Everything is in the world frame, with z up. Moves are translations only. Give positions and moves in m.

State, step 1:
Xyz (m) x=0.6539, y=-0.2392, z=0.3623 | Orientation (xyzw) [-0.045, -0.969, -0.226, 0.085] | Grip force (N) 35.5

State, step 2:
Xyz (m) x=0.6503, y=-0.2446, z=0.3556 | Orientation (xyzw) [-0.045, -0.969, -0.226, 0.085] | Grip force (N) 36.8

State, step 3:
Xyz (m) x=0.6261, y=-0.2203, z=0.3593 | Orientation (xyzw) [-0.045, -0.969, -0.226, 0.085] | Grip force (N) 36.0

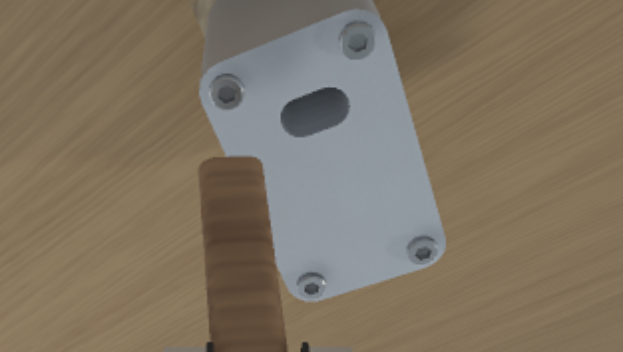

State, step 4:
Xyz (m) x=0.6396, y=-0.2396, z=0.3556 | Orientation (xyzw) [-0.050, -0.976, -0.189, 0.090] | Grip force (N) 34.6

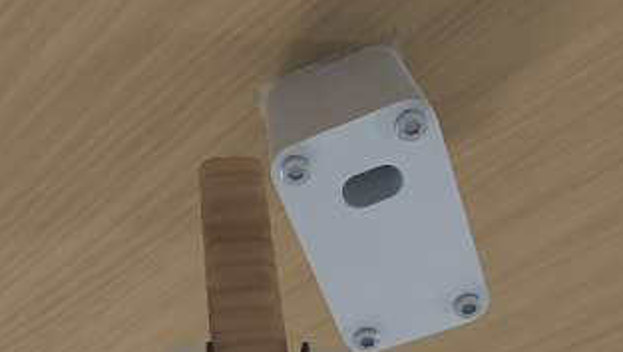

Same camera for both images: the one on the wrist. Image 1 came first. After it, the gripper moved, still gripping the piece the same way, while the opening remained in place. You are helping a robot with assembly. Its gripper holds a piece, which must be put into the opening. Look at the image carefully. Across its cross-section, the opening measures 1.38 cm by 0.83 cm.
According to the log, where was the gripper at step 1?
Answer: x=0.6539, y=-0.2392, z=0.3623

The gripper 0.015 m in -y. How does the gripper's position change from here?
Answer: x=0.0000, y=-0.0150, z=0.0000
